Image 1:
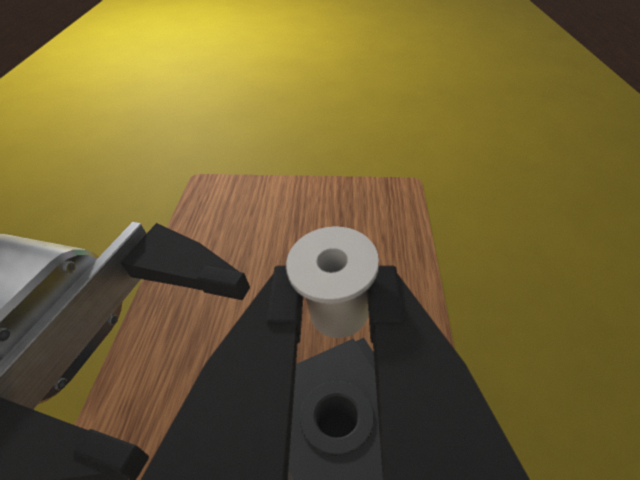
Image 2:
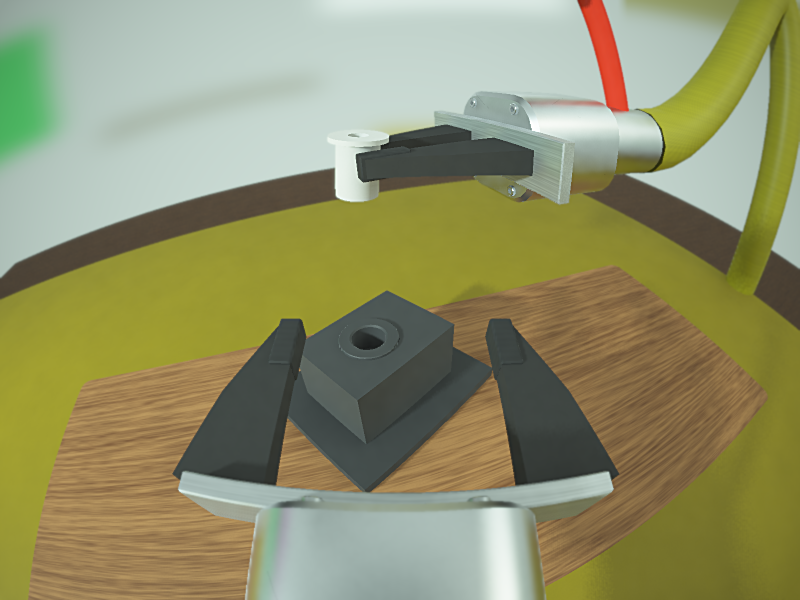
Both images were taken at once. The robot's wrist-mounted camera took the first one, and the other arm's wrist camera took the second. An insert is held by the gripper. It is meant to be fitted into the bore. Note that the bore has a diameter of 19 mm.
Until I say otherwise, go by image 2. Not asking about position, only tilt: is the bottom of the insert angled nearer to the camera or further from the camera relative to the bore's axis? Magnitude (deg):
4 degrees further
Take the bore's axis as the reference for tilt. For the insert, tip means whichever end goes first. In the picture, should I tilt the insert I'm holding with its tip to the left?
No
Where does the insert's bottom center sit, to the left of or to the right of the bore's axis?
right
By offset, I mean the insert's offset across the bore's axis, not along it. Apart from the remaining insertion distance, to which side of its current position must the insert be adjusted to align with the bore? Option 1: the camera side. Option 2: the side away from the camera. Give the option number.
1
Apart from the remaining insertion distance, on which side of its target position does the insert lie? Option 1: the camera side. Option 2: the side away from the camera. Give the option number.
2
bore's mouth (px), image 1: (336, 415)
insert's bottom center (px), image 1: (339, 311)
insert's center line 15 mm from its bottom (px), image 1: (335, 283)
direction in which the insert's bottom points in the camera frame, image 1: [0.08, 0.66, 0.75]
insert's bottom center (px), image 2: (357, 193)
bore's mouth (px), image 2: (368, 336)
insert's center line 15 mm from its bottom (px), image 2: (357, 160)
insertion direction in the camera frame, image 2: [0.05, 0.82, 0.57]
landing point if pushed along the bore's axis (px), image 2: (372, 335)
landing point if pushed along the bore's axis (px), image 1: (338, 420)
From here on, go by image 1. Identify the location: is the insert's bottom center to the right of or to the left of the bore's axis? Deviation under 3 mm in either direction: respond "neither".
neither
